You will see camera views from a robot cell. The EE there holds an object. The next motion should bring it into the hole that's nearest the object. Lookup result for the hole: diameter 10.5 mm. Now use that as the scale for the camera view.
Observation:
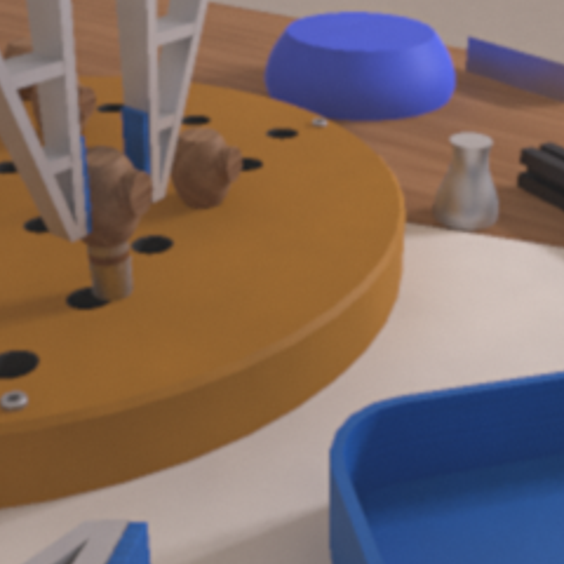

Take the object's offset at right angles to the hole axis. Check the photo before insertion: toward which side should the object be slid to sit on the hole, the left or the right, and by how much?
The left, 5.8 mm
